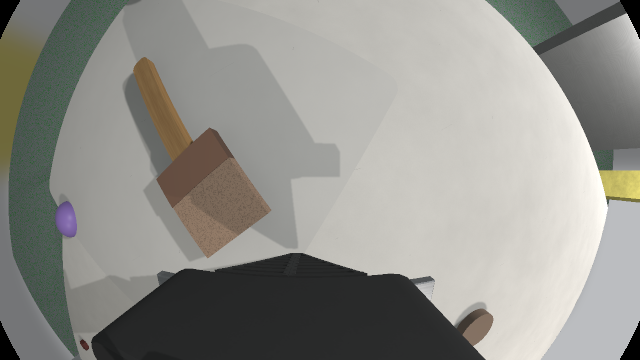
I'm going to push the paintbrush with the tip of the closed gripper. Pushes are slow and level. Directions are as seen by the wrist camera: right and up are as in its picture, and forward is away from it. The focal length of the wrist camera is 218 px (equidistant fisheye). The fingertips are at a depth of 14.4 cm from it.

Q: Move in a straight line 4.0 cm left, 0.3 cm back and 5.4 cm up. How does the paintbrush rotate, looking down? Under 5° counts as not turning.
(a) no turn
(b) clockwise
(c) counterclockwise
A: c

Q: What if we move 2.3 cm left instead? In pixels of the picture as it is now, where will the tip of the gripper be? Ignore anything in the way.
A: (264, 254)

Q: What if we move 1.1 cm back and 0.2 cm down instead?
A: (295, 264)

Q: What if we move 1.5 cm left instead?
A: (275, 254)
